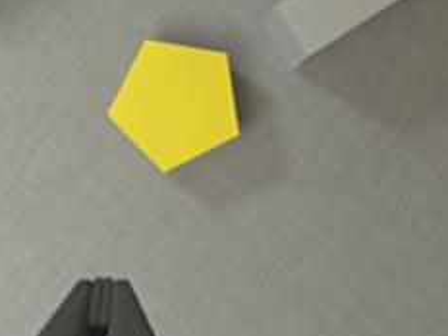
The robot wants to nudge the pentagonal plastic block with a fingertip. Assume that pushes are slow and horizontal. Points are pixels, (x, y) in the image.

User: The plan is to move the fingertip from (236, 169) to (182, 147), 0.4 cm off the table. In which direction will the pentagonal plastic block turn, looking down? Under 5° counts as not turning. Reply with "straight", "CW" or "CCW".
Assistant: CW
